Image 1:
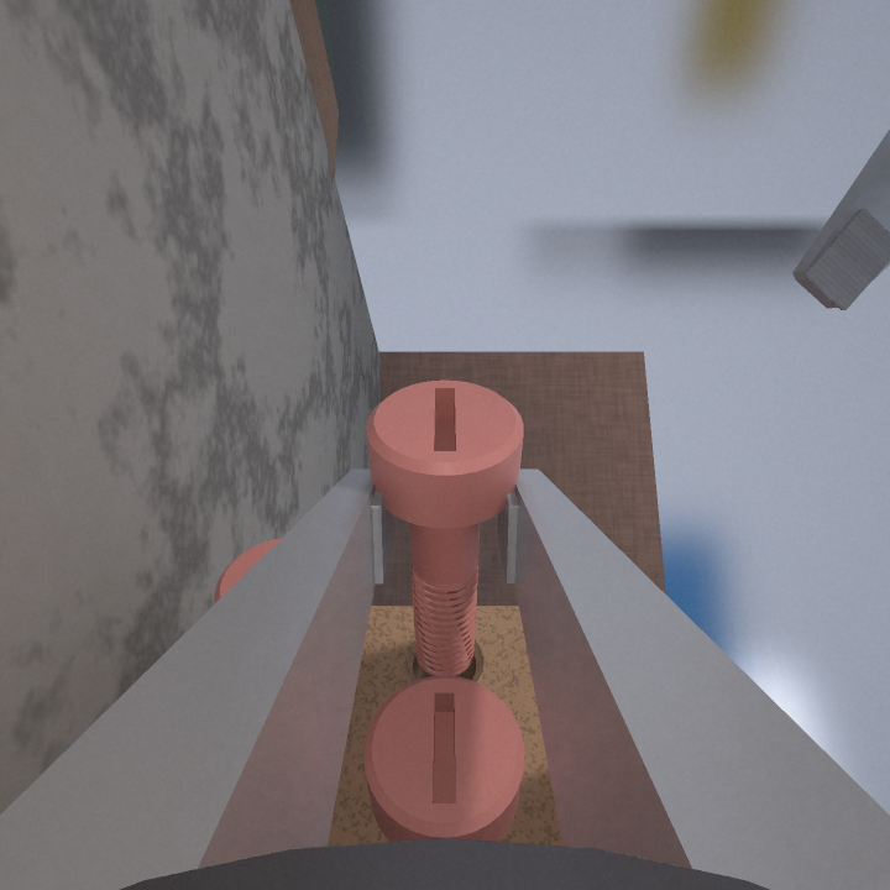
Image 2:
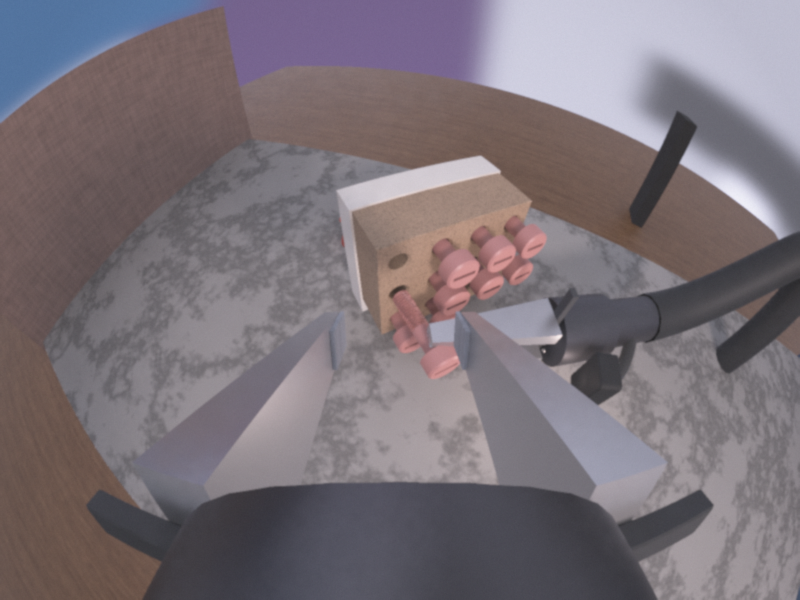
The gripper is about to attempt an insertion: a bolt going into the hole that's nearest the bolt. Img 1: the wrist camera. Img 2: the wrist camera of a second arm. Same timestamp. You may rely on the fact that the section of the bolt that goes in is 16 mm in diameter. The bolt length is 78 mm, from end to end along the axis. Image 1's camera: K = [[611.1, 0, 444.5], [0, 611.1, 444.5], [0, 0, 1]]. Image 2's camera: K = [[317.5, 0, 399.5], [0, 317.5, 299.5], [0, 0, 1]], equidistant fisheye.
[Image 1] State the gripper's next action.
It's lined up and straight, so guide it straight in.
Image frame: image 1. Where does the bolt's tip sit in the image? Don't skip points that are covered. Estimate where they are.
[444, 652]
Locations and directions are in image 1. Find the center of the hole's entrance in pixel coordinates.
[444, 660]
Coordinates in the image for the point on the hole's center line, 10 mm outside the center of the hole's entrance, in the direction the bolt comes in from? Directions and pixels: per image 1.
[444, 638]
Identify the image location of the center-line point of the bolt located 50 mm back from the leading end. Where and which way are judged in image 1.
[444, 520]
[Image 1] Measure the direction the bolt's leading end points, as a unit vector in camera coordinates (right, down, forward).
[0.00, 0.79, 0.61]
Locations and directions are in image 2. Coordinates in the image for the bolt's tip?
[400, 296]
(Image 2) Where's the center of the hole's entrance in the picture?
[398, 293]
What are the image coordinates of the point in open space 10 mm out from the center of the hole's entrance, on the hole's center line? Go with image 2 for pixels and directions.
[403, 301]
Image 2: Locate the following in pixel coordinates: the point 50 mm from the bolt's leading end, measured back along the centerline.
[428, 341]
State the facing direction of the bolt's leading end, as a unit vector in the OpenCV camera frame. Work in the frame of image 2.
[-0.46, -0.73, 0.51]
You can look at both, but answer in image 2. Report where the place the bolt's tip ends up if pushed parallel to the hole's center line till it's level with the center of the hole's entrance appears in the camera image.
[398, 293]
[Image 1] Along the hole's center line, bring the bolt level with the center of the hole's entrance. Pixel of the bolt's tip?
[444, 659]
